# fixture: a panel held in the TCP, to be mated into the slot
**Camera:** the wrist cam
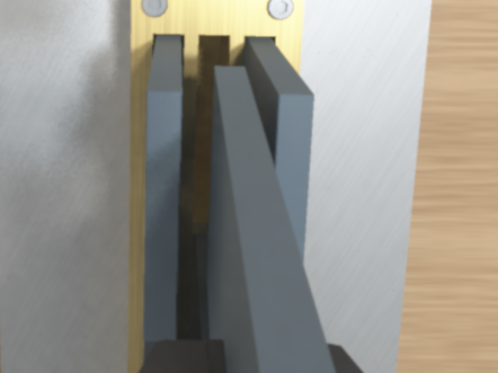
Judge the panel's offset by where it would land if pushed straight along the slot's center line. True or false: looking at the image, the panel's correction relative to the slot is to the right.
False
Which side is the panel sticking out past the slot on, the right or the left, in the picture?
right
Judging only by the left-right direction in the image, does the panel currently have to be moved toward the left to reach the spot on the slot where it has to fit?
Yes
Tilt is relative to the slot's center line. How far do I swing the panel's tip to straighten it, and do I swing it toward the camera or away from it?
3°, away from the camera
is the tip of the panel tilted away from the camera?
no
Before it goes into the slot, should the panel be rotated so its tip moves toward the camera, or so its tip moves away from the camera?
It should be rotated so its tip moves away from the camera.
